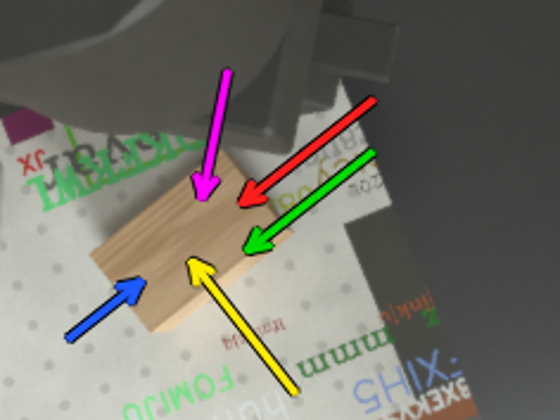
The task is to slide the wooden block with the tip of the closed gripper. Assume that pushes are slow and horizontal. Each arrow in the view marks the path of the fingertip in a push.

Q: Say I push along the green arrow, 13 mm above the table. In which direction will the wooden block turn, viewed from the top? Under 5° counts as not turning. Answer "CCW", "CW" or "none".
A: CW
